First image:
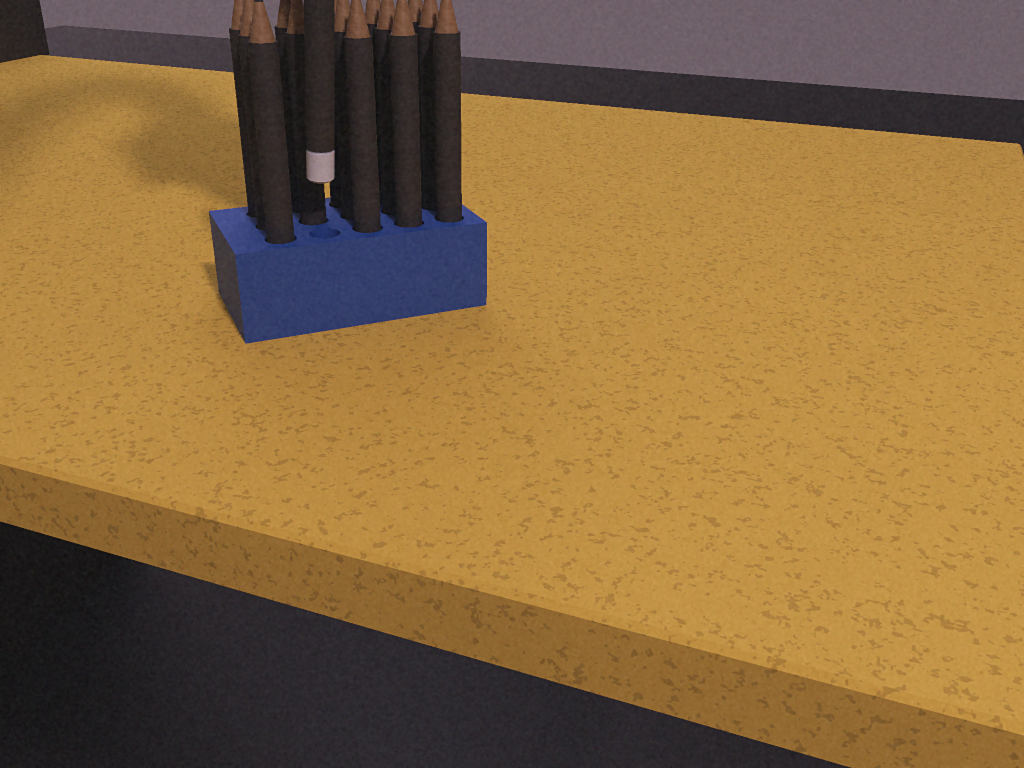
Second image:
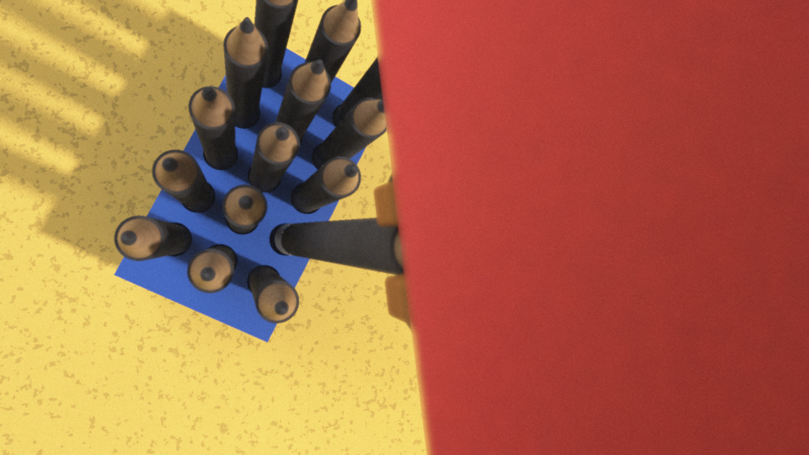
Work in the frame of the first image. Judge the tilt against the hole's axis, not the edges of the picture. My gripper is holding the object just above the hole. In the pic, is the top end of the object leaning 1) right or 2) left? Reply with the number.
1
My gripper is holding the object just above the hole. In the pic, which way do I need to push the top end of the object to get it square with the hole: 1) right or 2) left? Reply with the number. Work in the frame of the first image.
2
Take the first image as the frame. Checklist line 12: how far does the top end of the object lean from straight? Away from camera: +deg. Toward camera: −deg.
-5°
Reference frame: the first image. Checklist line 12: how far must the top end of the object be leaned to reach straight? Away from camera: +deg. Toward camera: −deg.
5°
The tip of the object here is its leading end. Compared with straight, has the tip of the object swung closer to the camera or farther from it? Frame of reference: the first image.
farther
